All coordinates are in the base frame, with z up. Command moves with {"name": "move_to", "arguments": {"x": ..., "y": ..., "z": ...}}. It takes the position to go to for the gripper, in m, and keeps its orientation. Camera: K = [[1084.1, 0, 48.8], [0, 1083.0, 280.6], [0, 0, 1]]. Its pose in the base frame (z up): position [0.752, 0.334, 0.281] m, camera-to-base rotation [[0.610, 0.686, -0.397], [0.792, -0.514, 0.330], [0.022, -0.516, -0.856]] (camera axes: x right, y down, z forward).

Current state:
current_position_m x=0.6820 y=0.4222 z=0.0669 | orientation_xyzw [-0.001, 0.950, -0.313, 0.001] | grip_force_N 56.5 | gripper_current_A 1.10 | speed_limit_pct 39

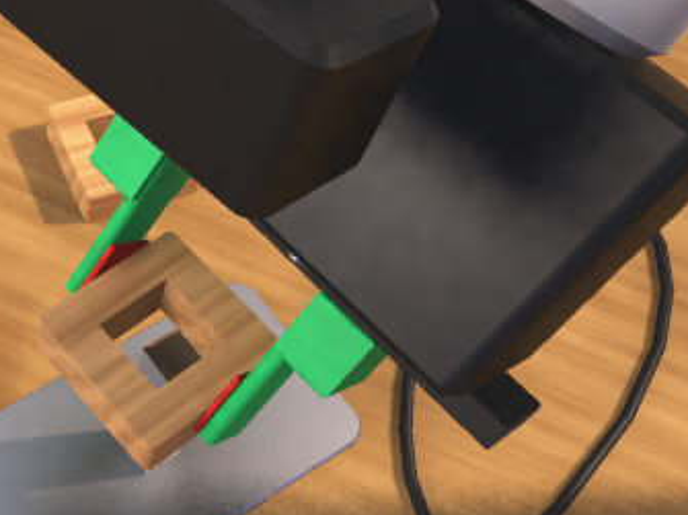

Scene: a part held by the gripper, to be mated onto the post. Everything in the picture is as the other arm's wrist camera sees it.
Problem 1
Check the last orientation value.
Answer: [-0.001, 0.950, -0.313, 0.001]
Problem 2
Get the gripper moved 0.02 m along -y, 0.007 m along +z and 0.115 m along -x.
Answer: {"name": "move_to", "arguments": {"x": 0.5670, "y": 0.4022, "z": 0.0739}}
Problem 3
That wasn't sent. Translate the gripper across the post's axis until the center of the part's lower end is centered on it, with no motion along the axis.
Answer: {"name": "move_to", "arguments": {"x": 0.6830, "y": 0.4275, "z": 0.0669}}
